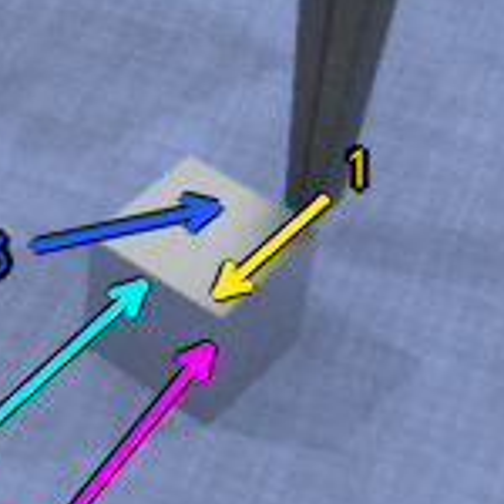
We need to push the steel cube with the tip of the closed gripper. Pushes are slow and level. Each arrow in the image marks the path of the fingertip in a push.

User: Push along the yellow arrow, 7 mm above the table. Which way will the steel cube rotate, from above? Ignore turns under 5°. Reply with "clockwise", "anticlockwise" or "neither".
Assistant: neither
